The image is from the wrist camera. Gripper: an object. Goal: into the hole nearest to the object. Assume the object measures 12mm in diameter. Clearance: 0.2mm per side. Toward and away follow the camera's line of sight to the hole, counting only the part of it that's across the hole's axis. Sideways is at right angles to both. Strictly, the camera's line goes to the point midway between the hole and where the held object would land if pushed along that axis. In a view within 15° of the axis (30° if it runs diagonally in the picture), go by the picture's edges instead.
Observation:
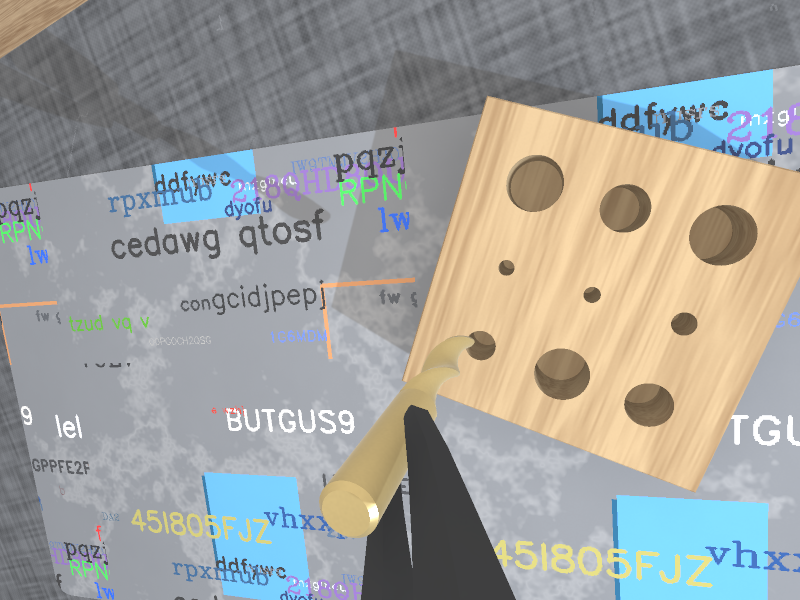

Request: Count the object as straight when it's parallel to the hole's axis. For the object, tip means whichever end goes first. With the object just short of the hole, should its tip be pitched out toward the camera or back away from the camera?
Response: Back away from the camera
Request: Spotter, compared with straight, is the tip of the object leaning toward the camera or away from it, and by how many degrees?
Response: Toward the camera, 5°
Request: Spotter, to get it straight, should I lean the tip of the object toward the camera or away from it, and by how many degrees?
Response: Away from the camera, 5°
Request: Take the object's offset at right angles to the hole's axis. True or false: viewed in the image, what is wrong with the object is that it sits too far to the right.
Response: False
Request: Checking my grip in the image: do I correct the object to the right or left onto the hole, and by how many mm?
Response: Right, 7.7 mm
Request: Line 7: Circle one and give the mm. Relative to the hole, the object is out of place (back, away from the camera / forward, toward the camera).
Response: Forward, toward the camera, 3.4 mm
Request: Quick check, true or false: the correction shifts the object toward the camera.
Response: False
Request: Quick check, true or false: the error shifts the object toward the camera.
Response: True
